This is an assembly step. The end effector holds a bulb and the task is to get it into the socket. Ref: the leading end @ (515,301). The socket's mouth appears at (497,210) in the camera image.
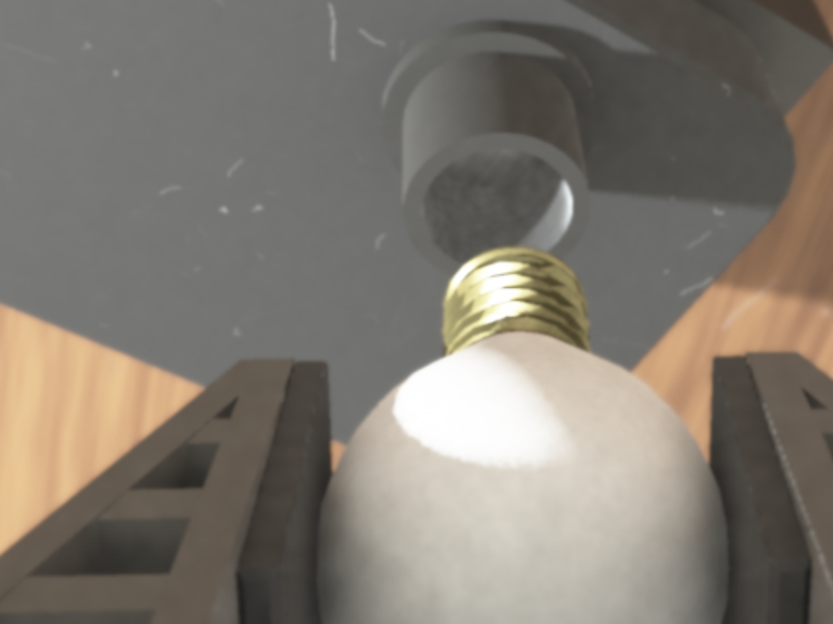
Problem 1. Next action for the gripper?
Tilt the bulb's rear end 2° right and 5° to the far side, pivoting on its leading end. Move the bulb 0.8 mm left and 4.9 mm to the near side. Then slide it straight in.
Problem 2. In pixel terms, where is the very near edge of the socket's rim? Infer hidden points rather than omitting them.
(491,149)
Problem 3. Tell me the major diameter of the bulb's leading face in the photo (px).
137 px
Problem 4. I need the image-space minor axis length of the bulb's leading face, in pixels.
112 px
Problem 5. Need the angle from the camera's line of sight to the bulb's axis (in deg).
36°
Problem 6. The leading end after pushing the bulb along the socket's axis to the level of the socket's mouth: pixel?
(510,254)
